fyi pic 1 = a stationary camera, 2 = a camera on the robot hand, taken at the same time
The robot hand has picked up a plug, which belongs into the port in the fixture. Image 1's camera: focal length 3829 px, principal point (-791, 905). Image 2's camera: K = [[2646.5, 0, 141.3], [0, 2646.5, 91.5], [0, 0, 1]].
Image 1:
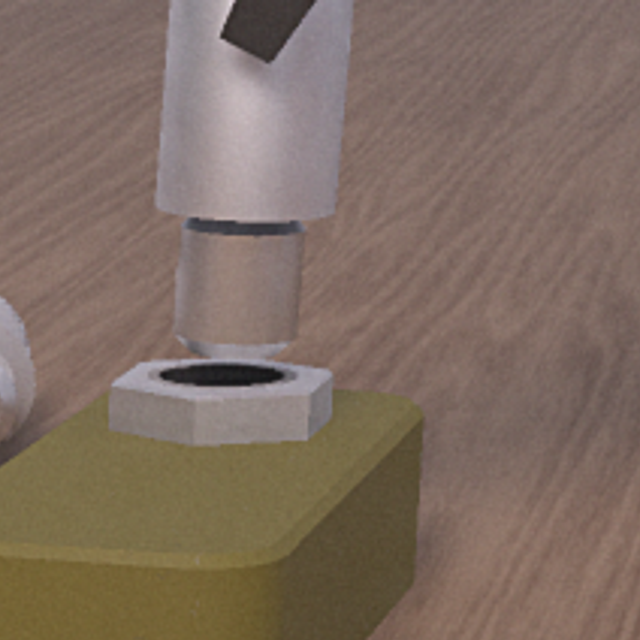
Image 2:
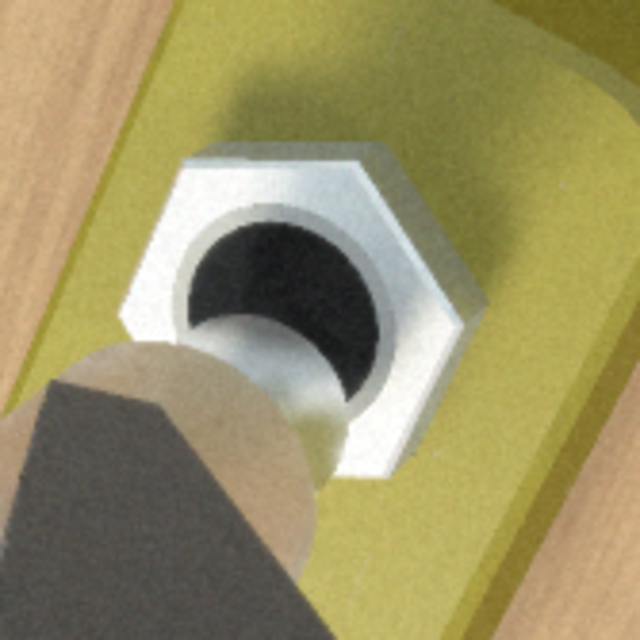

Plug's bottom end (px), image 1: (232, 351)
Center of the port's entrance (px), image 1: (221, 375)
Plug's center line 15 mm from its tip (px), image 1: (245, 197)
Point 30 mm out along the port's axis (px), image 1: (235, 67)
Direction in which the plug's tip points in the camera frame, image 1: [0.01, 0.95, 0.32]
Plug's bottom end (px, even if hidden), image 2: (263, 401)
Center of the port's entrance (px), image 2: (281, 321)
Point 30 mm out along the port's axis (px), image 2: (43, 500)
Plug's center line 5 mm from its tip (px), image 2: (231, 431)
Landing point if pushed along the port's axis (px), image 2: (284, 384)
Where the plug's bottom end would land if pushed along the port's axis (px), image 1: (231, 383)

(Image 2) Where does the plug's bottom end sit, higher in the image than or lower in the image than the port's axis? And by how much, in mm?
Lower, 4.0 mm

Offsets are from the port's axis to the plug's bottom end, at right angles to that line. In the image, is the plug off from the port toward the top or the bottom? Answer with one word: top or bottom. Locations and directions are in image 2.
bottom

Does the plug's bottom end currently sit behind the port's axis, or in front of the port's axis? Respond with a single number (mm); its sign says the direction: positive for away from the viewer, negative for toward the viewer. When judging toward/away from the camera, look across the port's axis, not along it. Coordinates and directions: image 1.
-3.8

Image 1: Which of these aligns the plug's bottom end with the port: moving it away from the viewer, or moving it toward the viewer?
Away

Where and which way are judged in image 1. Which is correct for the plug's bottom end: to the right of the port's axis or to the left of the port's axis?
Right
